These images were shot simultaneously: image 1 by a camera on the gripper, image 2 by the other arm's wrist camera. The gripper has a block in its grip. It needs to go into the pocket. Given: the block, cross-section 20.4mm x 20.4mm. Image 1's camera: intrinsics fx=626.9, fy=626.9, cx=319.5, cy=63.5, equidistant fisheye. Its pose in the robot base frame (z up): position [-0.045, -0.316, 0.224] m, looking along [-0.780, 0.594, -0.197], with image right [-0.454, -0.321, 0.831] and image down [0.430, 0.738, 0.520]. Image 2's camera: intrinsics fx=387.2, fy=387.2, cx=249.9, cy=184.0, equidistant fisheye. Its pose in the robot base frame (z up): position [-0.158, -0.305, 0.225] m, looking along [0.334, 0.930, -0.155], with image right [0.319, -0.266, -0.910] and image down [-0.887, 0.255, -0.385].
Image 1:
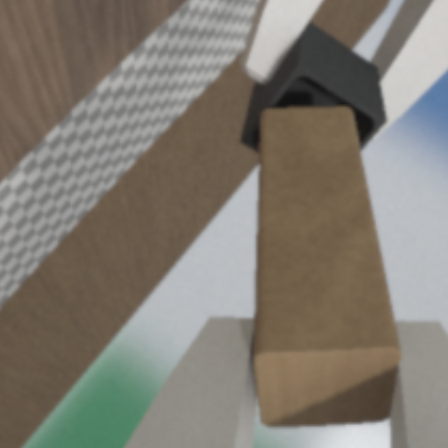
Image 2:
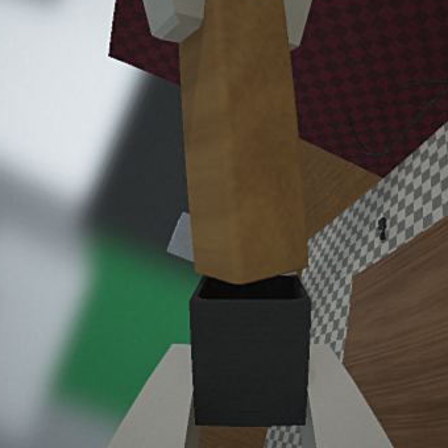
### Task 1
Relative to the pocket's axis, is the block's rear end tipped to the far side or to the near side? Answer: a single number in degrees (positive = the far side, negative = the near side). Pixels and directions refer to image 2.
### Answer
0
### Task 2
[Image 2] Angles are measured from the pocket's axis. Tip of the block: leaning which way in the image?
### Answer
Right
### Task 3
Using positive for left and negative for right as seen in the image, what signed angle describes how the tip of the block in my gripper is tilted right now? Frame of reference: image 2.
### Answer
-5°
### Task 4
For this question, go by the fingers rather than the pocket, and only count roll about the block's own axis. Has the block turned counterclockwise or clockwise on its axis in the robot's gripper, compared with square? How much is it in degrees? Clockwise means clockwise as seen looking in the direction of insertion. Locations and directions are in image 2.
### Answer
0°
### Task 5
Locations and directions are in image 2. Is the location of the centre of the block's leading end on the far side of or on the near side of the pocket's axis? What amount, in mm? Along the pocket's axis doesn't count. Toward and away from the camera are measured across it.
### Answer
far side, 1.9 mm
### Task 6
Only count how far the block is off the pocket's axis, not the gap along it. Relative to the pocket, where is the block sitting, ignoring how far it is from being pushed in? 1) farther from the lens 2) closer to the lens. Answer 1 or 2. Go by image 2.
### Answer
1
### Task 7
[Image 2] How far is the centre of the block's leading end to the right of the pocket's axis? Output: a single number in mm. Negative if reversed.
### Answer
+0.1
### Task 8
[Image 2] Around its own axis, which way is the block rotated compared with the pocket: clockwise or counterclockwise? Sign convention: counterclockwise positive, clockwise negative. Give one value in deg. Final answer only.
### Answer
+35
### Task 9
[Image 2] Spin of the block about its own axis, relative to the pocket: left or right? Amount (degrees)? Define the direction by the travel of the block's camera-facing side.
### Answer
right, 35°
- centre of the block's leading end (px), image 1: (307, 145)
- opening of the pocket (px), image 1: (312, 132)
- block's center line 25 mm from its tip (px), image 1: (312, 216)
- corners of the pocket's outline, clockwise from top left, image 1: (300, 71), (379, 122), (323, 186), (246, 141)
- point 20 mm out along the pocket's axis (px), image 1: (310, 181)
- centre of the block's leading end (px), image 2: (250, 270)
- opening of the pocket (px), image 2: (250, 286)
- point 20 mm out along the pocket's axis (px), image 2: (250, 200)
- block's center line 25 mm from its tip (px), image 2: (241, 163)
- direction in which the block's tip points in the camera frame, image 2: [0.08, 1.00, -0.01]
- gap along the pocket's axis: 3.5 mm
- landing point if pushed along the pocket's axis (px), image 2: (250, 284)
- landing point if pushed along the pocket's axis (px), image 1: (307, 137)
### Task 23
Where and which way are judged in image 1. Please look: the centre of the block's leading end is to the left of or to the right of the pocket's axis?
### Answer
left
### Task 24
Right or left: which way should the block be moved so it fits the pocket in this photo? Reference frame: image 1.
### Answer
right
